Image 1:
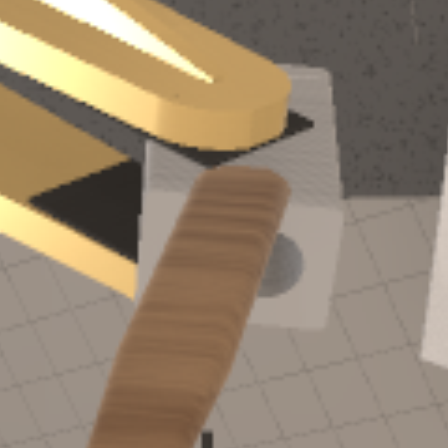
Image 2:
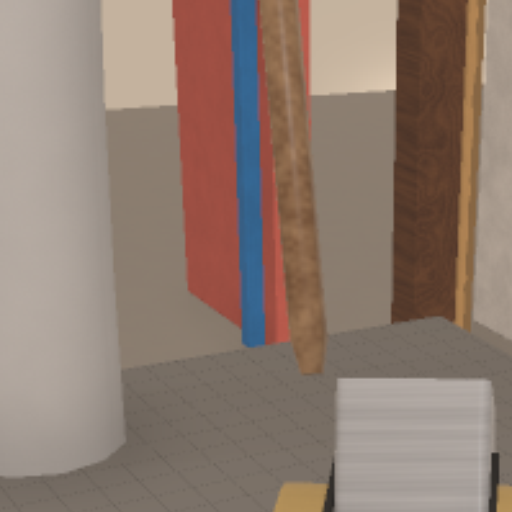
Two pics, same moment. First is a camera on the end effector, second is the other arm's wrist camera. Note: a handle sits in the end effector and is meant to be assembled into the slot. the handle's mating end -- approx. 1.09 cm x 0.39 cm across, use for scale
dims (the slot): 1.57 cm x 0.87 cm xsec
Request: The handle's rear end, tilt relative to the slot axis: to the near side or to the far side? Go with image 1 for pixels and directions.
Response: near side

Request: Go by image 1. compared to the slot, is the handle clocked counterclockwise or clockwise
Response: counterclockwise

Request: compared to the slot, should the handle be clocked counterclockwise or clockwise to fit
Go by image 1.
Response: clockwise

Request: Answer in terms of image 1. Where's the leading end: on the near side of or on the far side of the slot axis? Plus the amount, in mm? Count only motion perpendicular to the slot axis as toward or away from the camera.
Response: near side, 12.2 mm
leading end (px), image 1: (247, 176)
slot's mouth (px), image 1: (237, 261)
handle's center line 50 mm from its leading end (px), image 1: (172, 364)
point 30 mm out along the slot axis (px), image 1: (238, 399)
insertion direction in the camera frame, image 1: [0.03, -0.59, 0.81]
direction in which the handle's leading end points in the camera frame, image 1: [0.17, -0.49, 0.85]
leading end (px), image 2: (312, 374)
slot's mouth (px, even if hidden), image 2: (421, 397)
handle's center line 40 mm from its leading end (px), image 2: (279, 7)
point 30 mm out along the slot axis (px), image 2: (426, 135)
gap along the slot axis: 2.4 mm
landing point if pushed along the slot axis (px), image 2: (311, 395)
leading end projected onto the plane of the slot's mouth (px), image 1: (247, 166)
